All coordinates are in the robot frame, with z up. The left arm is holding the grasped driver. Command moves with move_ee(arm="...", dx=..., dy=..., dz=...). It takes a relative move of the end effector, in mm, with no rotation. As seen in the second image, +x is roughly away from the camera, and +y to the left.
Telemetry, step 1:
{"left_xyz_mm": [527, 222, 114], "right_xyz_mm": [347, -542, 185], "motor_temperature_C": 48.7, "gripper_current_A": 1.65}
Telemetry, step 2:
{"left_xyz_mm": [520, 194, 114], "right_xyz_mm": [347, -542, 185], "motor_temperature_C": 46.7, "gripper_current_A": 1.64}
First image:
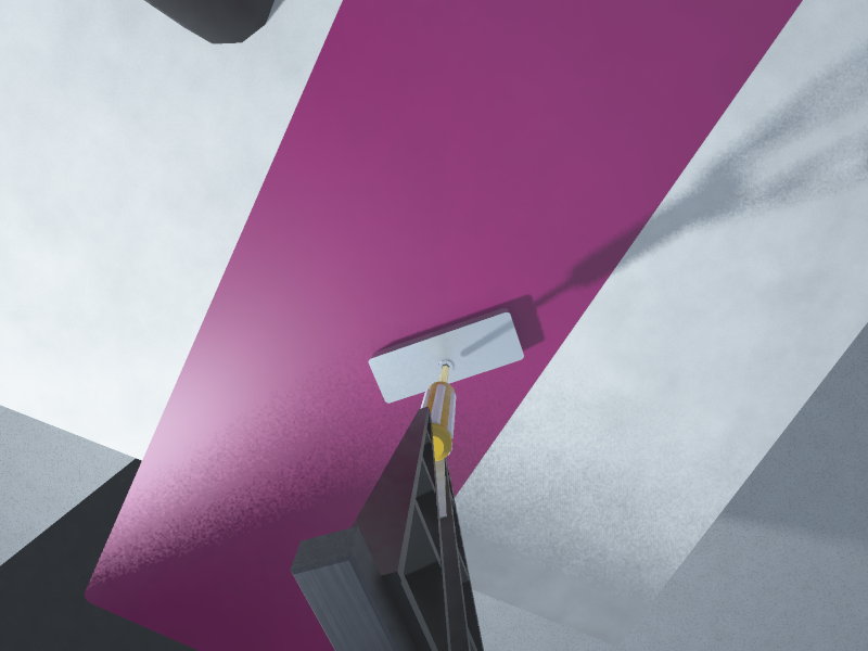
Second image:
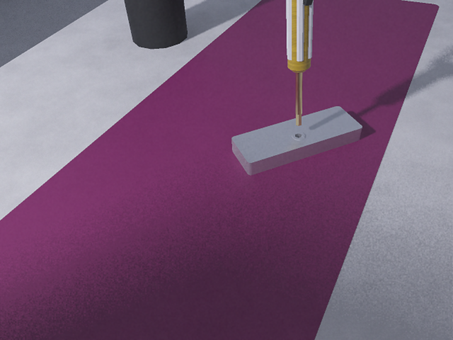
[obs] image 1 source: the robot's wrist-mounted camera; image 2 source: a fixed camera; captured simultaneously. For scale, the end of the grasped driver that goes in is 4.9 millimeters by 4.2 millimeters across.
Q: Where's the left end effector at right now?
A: [520, 194, 114]
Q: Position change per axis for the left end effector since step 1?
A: [-7, -28, 0]
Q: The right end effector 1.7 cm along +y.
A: move_ee(arm="right", dx=0, dy=17, dz=0)
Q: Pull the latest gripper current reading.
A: 1.64 A
